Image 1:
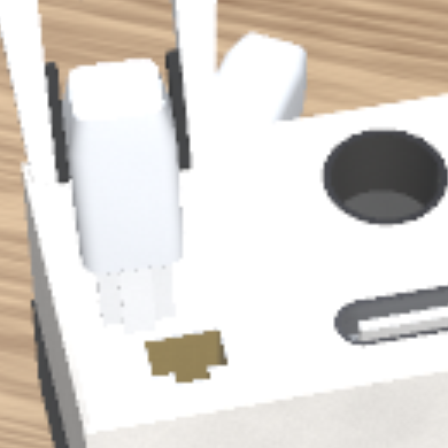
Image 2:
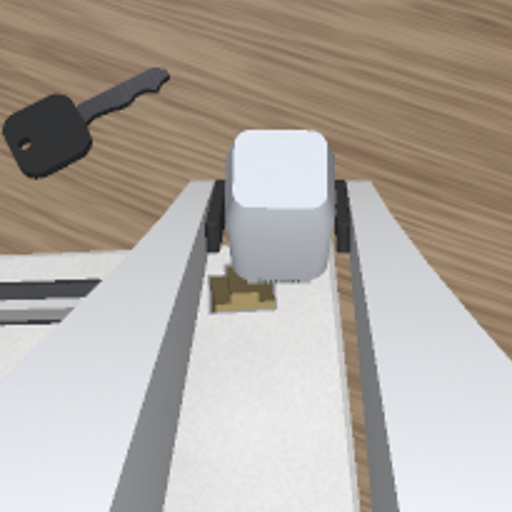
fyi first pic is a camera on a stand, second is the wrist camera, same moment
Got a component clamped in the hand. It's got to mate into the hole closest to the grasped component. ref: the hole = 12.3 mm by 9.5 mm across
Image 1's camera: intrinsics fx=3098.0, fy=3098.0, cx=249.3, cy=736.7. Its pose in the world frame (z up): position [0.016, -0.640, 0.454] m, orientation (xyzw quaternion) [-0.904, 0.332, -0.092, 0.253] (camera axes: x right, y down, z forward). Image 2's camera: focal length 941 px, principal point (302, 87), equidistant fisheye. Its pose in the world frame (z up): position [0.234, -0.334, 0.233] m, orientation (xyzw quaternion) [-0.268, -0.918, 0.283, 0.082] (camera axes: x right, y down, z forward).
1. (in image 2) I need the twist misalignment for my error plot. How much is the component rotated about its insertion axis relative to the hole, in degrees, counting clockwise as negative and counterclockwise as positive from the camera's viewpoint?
-5°
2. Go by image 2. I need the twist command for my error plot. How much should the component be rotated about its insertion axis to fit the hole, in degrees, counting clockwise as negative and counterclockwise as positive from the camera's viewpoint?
5°
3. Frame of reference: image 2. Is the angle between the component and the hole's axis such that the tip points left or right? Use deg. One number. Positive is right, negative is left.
-1
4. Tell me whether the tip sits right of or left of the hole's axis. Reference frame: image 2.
right
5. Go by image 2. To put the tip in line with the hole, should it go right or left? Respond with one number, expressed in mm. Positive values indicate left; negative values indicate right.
+7.5
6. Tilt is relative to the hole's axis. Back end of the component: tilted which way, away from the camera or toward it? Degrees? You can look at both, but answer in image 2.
Toward the camera, 6°
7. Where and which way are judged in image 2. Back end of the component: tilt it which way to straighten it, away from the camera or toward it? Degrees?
Away from the camera, 6°
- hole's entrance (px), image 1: (186, 353)
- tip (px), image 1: (137, 308)
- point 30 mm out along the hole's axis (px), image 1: (182, 229)
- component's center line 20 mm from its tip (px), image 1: (127, 215)
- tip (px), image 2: (279, 266)
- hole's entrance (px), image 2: (242, 292)
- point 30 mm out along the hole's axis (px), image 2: (231, 226)
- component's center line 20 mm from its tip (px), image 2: (279, 229)
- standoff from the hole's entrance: 12.7 mm
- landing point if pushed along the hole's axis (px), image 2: (280, 292)
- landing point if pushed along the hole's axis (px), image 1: (139, 359)
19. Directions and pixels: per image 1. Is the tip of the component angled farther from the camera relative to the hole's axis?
no
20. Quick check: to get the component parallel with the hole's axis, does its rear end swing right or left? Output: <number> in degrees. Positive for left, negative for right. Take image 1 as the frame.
-2
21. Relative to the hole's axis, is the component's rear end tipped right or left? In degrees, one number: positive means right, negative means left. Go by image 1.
-2
